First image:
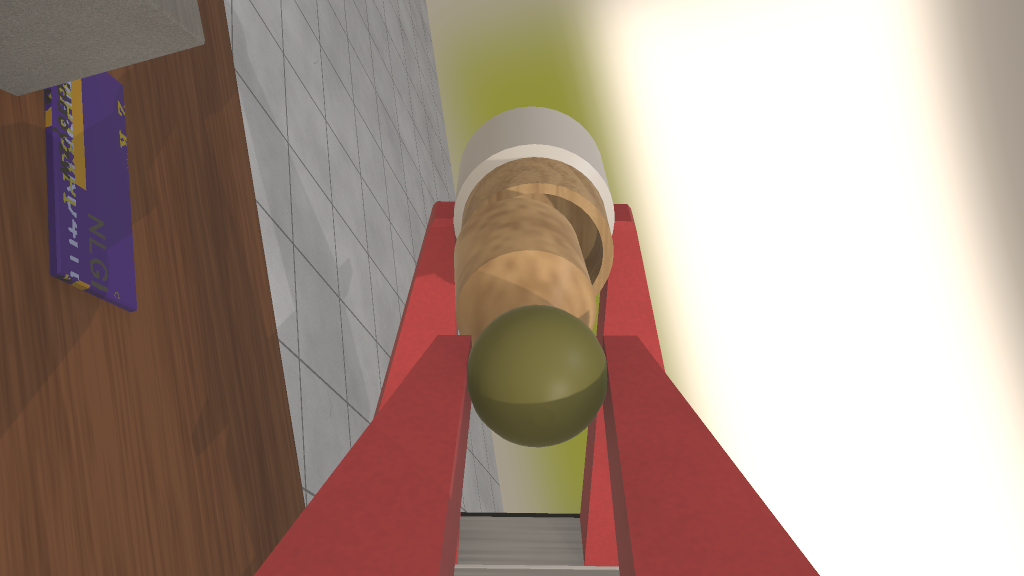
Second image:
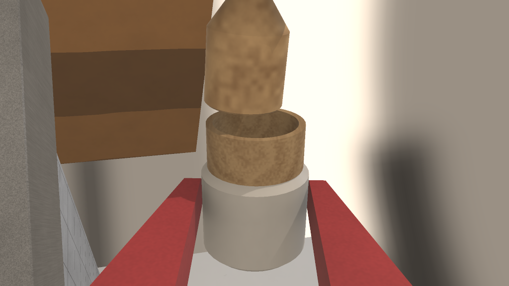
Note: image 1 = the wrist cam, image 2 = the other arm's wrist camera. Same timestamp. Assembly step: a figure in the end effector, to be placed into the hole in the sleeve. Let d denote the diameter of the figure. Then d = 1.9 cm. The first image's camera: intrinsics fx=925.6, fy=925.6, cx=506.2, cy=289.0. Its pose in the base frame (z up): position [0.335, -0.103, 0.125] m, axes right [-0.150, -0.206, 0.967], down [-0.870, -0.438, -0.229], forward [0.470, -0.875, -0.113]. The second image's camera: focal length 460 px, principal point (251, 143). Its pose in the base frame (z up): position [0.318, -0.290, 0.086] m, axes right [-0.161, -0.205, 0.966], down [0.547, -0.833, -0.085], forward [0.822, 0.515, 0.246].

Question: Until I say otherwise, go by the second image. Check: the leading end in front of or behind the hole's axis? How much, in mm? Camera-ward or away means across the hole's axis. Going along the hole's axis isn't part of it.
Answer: 2.1 mm behind

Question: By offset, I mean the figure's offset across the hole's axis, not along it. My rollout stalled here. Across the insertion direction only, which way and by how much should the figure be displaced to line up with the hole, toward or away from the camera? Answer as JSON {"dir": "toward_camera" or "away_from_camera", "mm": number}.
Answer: {"dir": "toward_camera", "mm": 2.1}

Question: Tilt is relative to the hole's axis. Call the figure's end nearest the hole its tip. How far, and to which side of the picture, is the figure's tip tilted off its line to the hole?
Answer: 4° to the left

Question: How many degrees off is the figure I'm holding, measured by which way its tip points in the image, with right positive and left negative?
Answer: -4°

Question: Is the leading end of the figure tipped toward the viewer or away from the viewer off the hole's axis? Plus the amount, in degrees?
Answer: 0°
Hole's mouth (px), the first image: (536, 255)
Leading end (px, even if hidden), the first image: (516, 254)
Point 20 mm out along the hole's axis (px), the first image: (540, 319)
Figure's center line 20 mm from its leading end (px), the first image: (527, 321)
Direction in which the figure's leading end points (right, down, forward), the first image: [-0.07, -0.48, 0.88]
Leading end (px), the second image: (243, 102)
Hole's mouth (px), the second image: (255, 121)
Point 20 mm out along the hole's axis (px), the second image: (256, 38)
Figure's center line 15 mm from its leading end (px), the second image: (247, 40)
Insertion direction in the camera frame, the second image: [-0.01, 0.92, 0.39]
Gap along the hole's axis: 4.1 mm
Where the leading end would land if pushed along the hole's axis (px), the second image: (242, 118)
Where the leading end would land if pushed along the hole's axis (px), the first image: (516, 243)
